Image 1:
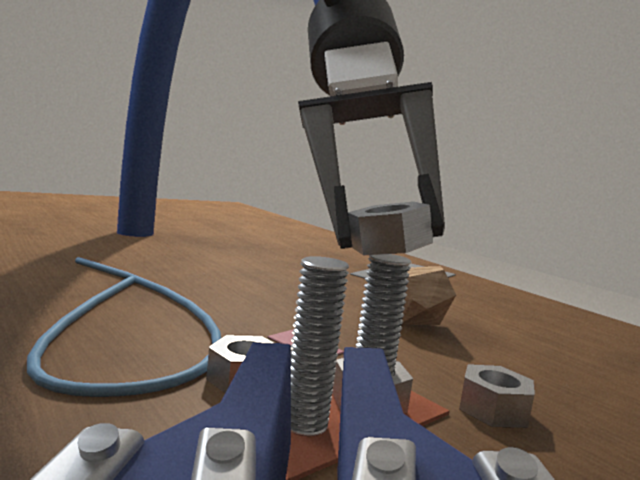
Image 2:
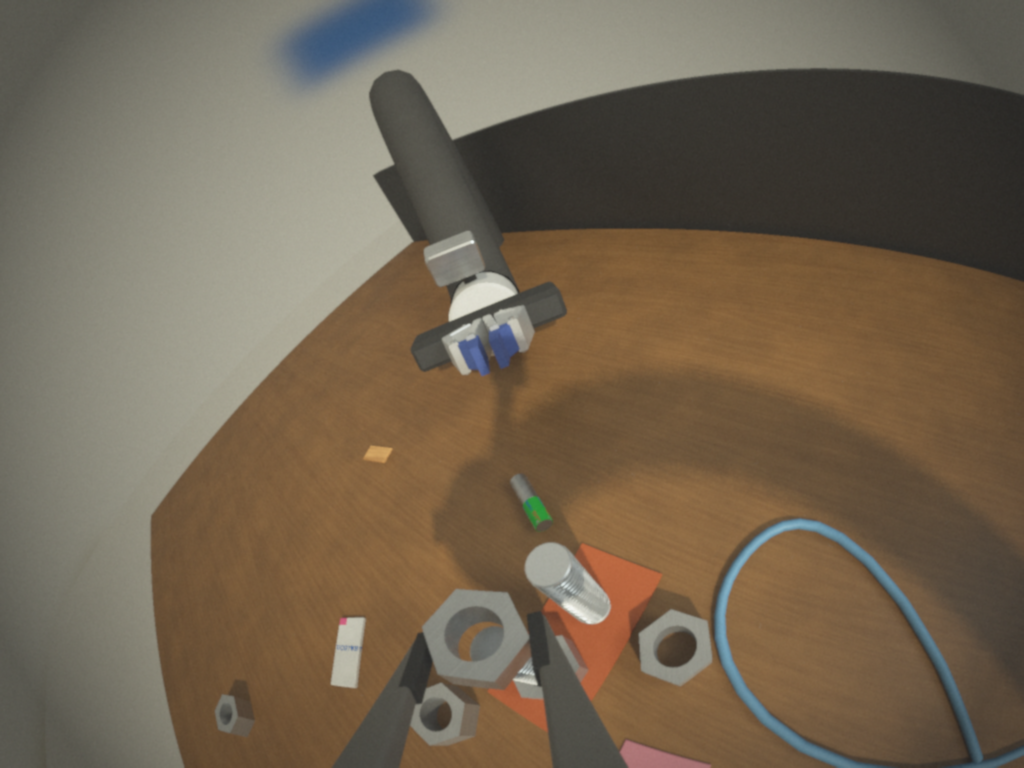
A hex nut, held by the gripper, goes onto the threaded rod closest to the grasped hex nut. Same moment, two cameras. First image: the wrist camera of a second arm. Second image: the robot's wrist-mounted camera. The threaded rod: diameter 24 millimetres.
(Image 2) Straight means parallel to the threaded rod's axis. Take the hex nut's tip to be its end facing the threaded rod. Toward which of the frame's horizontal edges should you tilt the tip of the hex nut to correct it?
Toward the top edge
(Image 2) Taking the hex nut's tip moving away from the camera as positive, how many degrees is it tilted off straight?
11°
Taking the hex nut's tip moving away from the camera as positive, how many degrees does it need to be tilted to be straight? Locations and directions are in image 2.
-11°
